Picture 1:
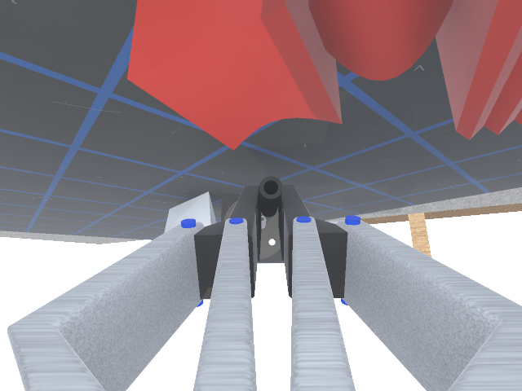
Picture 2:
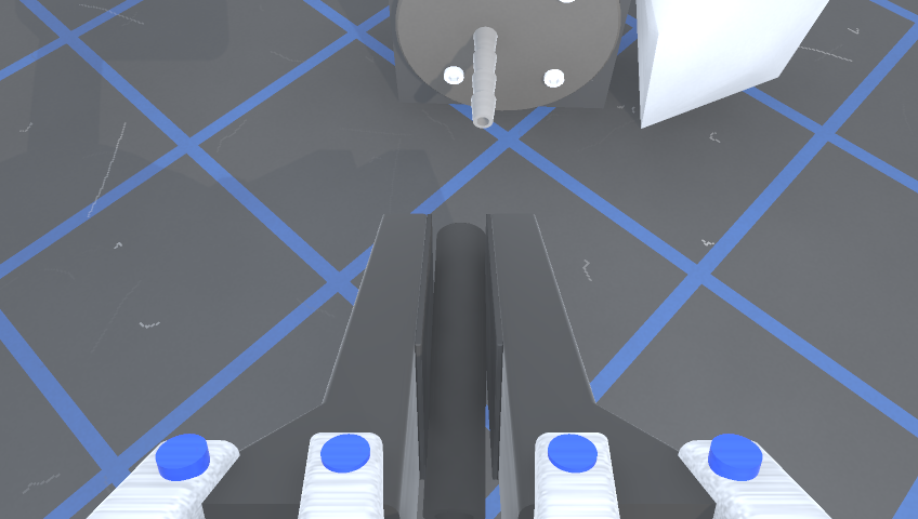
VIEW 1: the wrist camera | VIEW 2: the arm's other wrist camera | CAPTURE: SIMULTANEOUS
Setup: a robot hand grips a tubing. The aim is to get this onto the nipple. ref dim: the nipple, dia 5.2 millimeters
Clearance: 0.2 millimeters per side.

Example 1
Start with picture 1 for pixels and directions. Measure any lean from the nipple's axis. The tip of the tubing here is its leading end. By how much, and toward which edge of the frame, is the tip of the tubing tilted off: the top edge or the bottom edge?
3° toward the top edge

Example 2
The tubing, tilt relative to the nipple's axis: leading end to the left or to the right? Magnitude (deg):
1 degree right

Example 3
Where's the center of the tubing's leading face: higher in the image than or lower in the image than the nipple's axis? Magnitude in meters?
0.0003 m higher

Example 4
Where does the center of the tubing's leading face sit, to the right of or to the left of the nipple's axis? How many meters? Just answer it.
0.0033 m right

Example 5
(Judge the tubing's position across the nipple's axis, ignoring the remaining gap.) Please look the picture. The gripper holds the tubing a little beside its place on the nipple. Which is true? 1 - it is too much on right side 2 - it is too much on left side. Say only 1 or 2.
1
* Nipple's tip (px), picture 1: (262, 218)
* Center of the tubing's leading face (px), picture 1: (268, 209)
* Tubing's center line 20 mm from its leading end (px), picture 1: (269, 202)
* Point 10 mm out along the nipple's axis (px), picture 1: (262, 215)
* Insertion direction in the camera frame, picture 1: [-0.01, 0.26, 0.96]
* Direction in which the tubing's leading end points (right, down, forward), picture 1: [0.01, 0.22, 0.98]
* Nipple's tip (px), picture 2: (482, 121)
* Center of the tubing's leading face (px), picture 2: (461, 236)
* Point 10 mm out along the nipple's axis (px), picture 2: (481, 160)
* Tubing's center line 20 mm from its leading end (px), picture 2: (458, 333)
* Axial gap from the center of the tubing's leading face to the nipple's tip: 0.0277 m
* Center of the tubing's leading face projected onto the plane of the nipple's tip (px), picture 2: (466, 121)
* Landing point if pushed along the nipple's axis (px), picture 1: (267, 218)

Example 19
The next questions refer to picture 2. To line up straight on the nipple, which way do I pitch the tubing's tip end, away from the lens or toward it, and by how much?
Toward the lens, 3°

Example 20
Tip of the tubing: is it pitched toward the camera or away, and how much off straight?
Away, 3°
